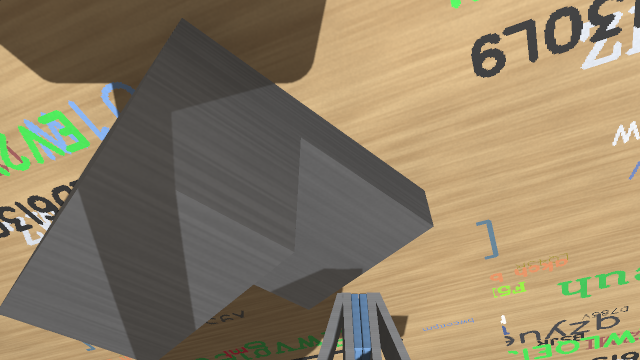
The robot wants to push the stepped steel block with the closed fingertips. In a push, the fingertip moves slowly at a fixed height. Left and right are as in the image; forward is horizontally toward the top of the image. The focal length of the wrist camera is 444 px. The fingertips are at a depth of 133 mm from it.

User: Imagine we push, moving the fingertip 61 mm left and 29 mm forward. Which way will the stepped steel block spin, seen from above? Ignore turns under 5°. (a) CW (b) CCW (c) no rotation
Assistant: a
